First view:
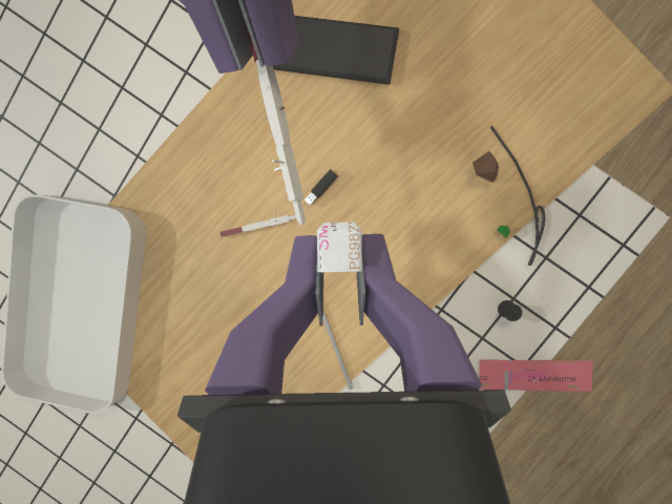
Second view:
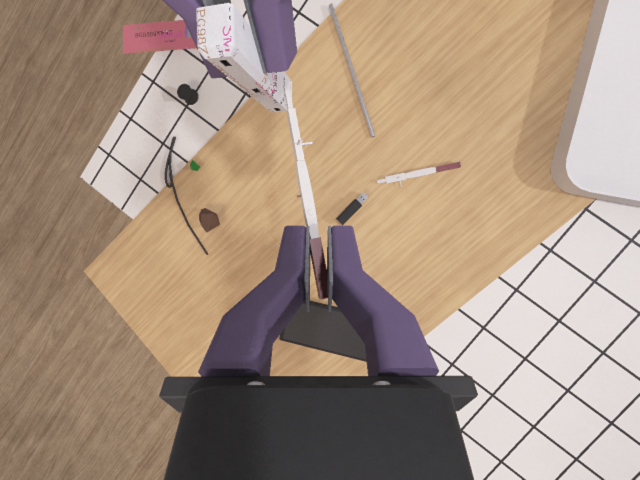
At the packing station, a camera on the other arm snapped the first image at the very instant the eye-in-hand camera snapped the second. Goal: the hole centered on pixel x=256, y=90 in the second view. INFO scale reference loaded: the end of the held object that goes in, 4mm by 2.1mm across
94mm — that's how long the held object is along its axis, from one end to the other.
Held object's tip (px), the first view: (302, 224)
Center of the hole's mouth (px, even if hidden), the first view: (338, 226)
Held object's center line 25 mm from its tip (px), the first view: (288, 166)
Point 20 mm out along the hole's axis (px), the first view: (336, 179)
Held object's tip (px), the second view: (286, 89)
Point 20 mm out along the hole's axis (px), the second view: (257, 135)
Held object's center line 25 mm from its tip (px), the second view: (296, 144)
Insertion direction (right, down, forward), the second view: [0.00, -0.99, -0.10]
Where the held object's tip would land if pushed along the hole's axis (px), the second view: (286, 87)
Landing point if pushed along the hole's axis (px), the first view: (302, 227)
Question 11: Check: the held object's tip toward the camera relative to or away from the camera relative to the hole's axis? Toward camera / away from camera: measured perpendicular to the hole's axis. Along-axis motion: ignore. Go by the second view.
Toward
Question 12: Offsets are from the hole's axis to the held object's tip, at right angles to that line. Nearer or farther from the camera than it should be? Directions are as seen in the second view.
nearer
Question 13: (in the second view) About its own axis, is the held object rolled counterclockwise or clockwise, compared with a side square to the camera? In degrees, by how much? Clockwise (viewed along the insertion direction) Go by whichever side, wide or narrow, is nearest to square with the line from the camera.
Can't tell exactly from this view: probably between 47.0° clockwise and 5.0° counterclockwise. I'd look again from closer, or from another side.
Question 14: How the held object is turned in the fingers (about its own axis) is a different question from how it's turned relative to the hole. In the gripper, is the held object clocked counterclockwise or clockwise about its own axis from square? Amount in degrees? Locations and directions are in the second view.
Can't tell exactly from this view: probably between 22.0° clockwise and 29.0° counterclockwise. I'd look again from closer, or from another side.
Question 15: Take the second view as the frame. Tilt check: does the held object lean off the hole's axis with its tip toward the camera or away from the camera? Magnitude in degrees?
Away, 7.4°
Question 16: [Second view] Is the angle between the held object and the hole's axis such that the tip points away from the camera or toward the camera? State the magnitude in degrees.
Away, 7.4°
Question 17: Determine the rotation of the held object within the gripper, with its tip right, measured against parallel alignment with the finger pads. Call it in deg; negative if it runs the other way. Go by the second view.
-10.4
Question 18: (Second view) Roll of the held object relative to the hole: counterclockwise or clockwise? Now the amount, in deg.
Can't tell exactly from this view: somewhere between 33.0° clockwise and 19.0° counterclockwise. A closer look or another angle would help.
